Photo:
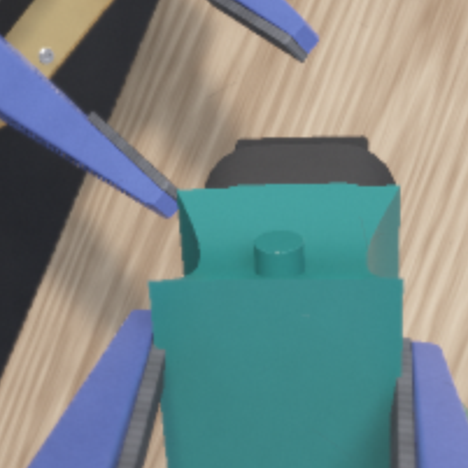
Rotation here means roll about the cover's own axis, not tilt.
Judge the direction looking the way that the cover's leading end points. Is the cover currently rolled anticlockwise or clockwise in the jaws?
Anticlockwise

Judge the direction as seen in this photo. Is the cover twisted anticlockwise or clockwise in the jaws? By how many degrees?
8° anticlockwise

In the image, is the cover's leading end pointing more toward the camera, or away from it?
Away

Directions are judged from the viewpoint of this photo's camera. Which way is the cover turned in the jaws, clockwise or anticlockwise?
Anticlockwise
